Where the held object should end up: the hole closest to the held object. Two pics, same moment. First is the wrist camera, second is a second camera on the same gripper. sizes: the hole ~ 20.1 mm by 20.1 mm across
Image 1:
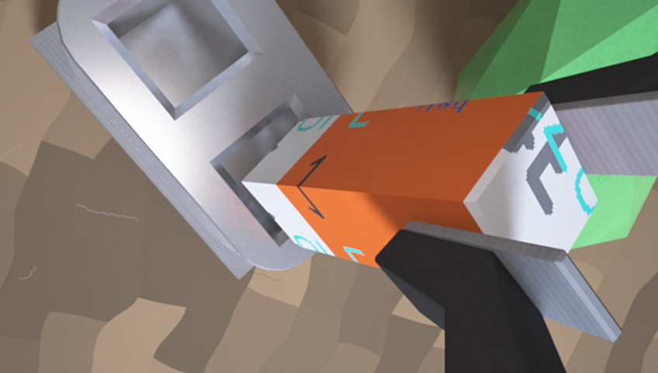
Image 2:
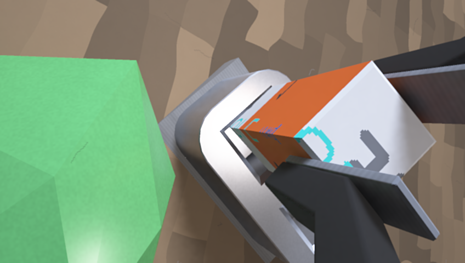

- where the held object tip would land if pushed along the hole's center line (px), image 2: (263, 128)
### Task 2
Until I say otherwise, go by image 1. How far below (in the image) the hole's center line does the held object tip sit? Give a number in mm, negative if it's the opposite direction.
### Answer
2.4
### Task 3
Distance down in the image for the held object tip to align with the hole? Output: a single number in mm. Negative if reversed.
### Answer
-2.4
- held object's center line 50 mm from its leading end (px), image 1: (486, 197)
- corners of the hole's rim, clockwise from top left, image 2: (227, 131), (270, 93), (302, 138), (262, 177)
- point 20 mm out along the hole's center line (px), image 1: (320, 172)
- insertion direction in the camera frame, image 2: [-0.38, -0.04, 0.92]
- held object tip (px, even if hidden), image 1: (297, 182)
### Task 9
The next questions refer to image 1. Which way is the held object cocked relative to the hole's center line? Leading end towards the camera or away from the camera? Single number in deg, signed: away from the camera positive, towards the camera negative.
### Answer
-11
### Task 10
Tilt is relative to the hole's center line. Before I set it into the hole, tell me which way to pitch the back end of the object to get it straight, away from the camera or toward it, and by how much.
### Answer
Toward the camera by 11°
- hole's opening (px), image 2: (266, 135)
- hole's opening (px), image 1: (286, 170)
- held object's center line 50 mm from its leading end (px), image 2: (345, 136)
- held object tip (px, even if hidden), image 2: (269, 128)
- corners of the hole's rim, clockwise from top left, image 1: (222, 163), (292, 105), (345, 176), (280, 234)
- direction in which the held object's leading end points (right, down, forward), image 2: [-0.19, -0.04, 0.98]
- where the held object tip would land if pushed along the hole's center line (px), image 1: (291, 181)
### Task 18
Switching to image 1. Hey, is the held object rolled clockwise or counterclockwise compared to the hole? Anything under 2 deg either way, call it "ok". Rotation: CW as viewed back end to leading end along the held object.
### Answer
counterclockwise
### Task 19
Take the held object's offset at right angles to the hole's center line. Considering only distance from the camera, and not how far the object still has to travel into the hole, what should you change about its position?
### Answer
Move it closer to the camera
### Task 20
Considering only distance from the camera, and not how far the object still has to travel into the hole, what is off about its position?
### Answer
It is too far from the camera
